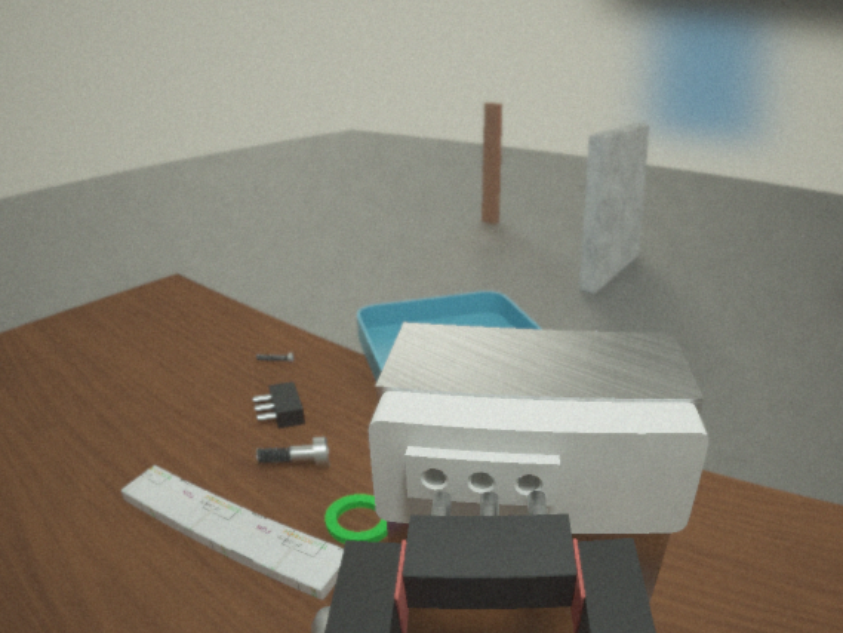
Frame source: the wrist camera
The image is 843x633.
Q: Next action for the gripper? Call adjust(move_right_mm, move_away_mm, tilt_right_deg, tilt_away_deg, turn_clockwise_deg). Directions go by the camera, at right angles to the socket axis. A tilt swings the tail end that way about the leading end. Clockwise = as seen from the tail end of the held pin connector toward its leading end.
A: adjust(-2.4, -3.9, -4, -3, 2)
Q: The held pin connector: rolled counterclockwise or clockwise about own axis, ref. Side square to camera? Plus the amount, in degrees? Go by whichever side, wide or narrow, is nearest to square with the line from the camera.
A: 0°
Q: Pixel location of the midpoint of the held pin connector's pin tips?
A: (489, 497)
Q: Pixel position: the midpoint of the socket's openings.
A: (481, 482)
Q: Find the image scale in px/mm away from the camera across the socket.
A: 2.9
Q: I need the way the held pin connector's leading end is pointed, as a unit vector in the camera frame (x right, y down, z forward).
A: [0.01, -0.33, 0.94]
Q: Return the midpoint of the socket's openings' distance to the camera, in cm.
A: 15.9 cm
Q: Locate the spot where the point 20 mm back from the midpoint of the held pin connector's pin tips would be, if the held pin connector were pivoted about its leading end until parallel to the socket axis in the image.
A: (483, 553)
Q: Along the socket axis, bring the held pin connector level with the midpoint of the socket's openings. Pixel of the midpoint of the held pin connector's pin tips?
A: (489, 494)
